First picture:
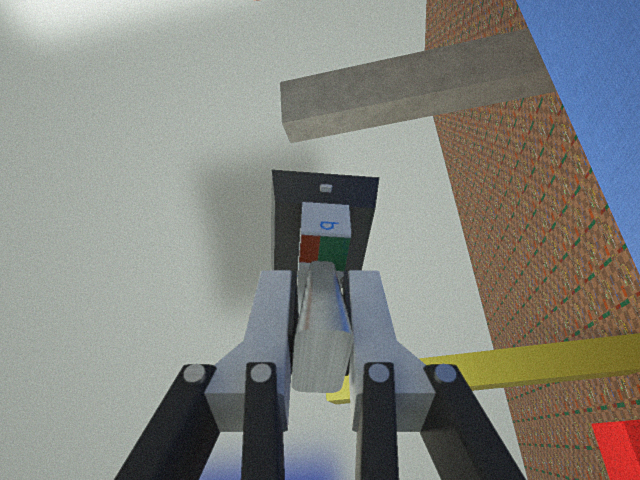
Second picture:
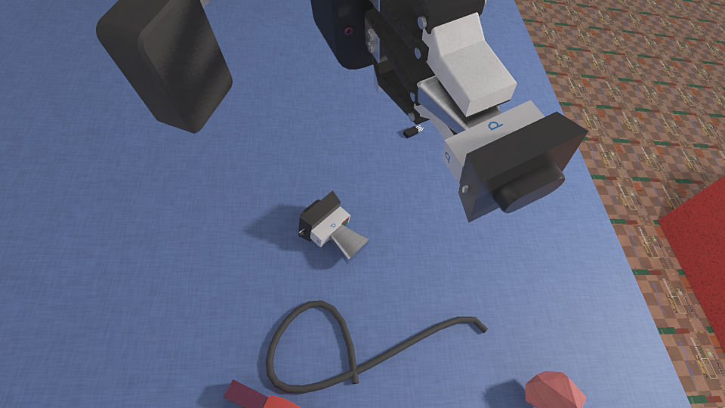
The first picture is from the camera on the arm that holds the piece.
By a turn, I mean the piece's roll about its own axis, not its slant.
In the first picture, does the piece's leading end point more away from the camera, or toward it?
Away
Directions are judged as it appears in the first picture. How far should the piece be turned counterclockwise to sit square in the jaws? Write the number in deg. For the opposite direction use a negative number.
4.9
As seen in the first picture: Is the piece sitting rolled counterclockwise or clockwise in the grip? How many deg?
Clockwise, 4.9°
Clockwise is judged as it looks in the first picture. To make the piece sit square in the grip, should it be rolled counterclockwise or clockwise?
Counterclockwise
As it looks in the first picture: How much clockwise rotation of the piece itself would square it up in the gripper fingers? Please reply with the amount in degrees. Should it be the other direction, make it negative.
-4.9
